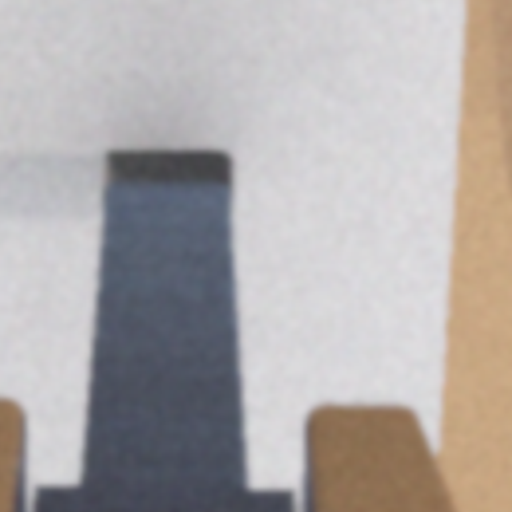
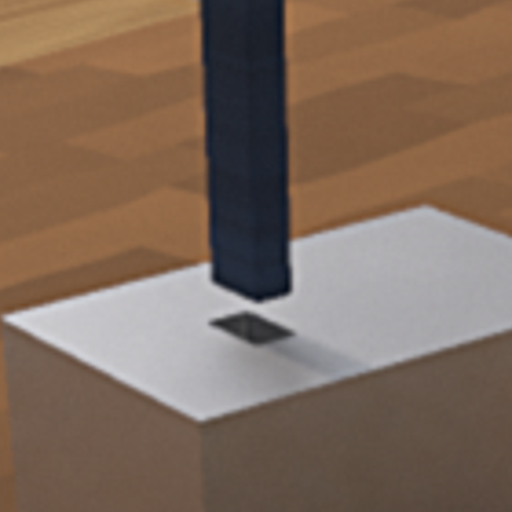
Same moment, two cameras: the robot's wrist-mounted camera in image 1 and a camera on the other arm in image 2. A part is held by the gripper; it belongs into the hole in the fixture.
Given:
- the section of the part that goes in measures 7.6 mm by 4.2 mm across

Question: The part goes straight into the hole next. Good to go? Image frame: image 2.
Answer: Yes. It's lined up and straight, so push it straight in.

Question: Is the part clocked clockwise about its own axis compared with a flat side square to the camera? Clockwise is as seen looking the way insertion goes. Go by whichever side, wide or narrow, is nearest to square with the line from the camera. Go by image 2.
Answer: No
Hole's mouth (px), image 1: [167, 185]
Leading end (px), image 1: [167, 212]
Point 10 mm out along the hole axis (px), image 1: [167, 260]
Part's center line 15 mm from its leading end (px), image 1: [166, 340]
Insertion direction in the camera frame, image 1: [0.03, -0.29, 0.96]
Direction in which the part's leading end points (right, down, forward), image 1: [0.03, -0.30, 0.95]
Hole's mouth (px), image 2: [251, 328]
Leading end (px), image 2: [251, 289]
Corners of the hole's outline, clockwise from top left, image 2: [204, 322], [247, 310], [300, 334], [256, 346]
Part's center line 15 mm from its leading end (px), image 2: [245, 126]
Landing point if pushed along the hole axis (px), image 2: [252, 327]
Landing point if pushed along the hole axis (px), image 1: [167, 187]
